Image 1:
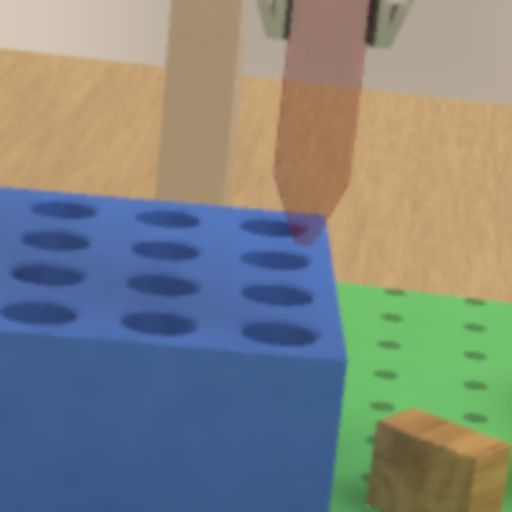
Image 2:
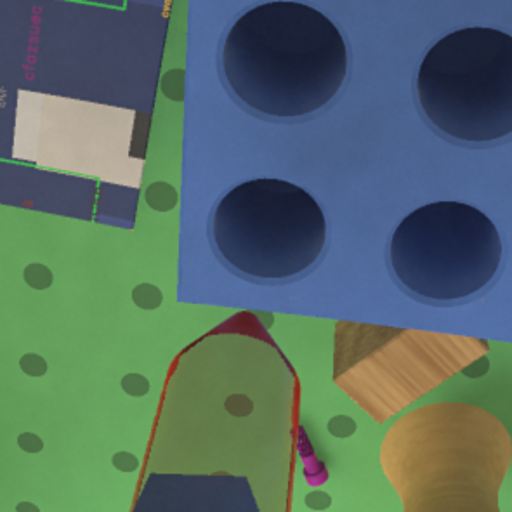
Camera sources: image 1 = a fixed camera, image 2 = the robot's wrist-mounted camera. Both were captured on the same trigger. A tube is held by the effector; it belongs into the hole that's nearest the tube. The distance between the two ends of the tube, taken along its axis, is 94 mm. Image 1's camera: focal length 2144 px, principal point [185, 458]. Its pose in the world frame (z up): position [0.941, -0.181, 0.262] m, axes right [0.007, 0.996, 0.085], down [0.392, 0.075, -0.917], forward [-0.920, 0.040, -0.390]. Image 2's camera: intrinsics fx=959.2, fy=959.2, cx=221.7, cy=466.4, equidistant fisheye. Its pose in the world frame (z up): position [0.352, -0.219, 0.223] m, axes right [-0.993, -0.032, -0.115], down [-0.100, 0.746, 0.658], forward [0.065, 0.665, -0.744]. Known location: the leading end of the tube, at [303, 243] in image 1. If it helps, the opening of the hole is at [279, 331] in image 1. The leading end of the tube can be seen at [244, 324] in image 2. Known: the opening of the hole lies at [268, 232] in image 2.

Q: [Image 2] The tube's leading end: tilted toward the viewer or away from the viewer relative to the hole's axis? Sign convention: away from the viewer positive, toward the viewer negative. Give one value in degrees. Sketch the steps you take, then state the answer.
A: If it were straight, the tube would be seen about 33° from end-on
It's seen about 33° from end-on
Its rear end leans 33 - 33 = 0°
Answer: 0

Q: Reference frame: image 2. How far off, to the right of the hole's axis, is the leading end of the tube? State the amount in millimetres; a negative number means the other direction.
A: -1.5

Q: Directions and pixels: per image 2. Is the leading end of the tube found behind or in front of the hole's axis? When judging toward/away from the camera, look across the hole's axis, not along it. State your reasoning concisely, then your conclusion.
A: Image 2: leading end at [244, 324], hole at [268, 232]
Image 1: leading end at [303, 243], hole at [279, 331]
Let g be the gap along the axis, d the offset away from image 2's camera, and s the offset to the right in image 2
s ≈ -1.5 mm
In image 2 it looks 16.3 mm out along the axis: 0.46 g + 0.89 d + 0.01 s = 16.3
In image 1 it looks 25.4 mm out along the axis: 0.94 g + 0.33 s = 25.4
Solving: g = 27.5 mm, d = 4.1 mm
Answer: behind
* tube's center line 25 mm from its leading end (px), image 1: [313, 157]
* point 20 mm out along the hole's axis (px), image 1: [287, 265]
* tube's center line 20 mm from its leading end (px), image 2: [232, 393]
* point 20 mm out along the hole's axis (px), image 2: [260, 283]
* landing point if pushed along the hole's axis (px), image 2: [258, 248]
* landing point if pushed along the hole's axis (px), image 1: [293, 334]
